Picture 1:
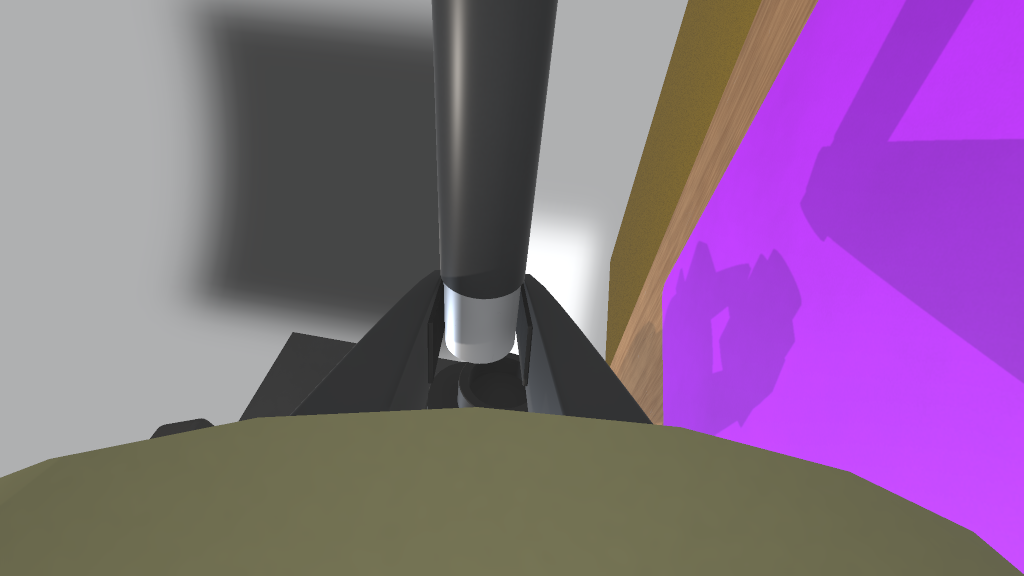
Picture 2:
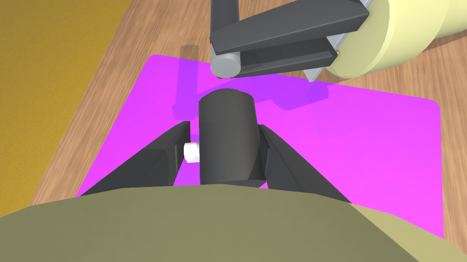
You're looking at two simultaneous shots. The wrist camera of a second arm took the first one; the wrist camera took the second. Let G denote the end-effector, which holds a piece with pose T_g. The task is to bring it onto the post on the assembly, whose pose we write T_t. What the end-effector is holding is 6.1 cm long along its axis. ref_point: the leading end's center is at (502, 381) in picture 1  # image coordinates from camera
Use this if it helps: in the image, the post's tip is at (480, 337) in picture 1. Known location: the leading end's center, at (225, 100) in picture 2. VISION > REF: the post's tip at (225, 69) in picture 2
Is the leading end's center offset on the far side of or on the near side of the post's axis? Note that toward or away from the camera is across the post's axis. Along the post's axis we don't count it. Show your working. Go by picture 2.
Picture 2: leading end at (225, 100), post at (225, 69)
Picture 1: leading end at (502, 381), post at (480, 337)
Let g be the gap along the axis, d the offset away from picture 2's camera, and s the offset to the right in picture 2
s ≈ -0.6 mm
In picture 2 it looks 21.6 mm out along the axis: 0.78 g + 0.63 d = 21.6
In picture 1 it looks 8.3 mm across the axis (right is positive): 1.0 d - 0.03 s = 8.3
Solving: g = 21.0 mm, d = 8.3 mm
Answer: Far side

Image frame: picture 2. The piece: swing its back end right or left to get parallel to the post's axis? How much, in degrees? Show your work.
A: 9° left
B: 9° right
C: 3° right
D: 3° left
Leading end at (225, 100)
50 mm back along its center line: (230, 169)
If it were straight, that would be at (226, 170)
The difference has a component of 4.8 px right
At about 1.61 px/mm, that's 4.8 / 1.61 = 3.0 mm
Its back end leans asin(3.0 / 50) = 3° that way, so its leading end points left
Answer: D

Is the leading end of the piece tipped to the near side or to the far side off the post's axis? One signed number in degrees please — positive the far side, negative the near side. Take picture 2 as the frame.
2

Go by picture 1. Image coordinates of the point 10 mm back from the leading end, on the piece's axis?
(499, 400)

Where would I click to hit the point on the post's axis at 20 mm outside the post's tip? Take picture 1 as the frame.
(478, 379)

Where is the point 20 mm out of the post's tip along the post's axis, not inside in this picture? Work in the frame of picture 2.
(226, 93)

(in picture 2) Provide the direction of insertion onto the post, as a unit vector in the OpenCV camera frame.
[-0.03, -0.93, 0.36]

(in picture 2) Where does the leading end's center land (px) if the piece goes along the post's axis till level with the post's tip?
(224, 76)

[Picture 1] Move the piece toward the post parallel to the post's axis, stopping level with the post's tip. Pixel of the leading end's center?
(506, 337)

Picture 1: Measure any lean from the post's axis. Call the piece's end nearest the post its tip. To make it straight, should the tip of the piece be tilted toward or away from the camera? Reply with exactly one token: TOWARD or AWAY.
TOWARD

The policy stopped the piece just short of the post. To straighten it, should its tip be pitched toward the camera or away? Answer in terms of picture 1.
Its tip should be pitched toward the camera.
